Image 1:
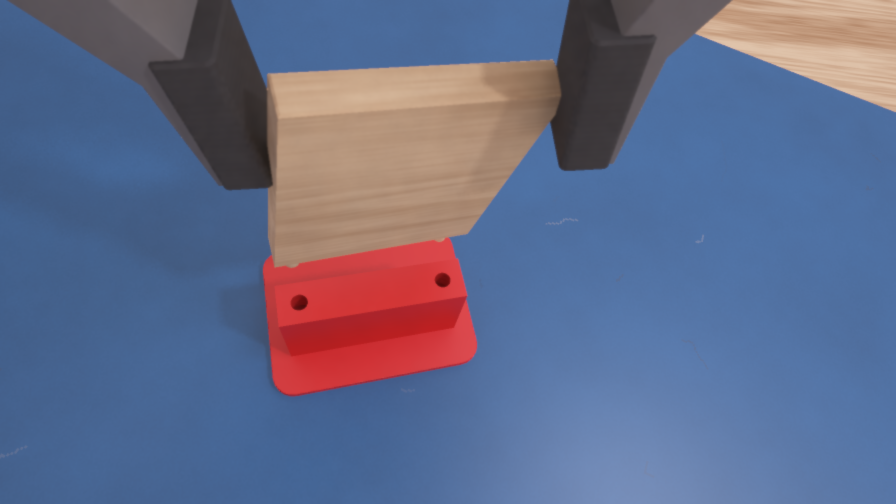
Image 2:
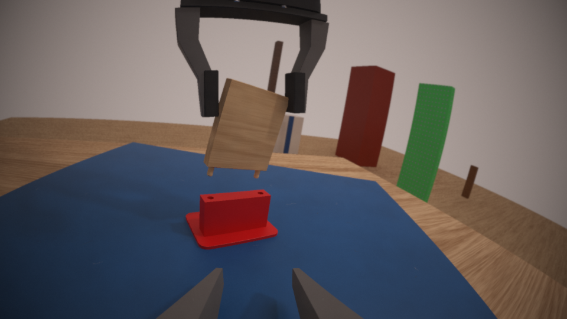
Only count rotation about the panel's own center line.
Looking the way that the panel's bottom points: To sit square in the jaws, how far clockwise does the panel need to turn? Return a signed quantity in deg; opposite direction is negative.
14
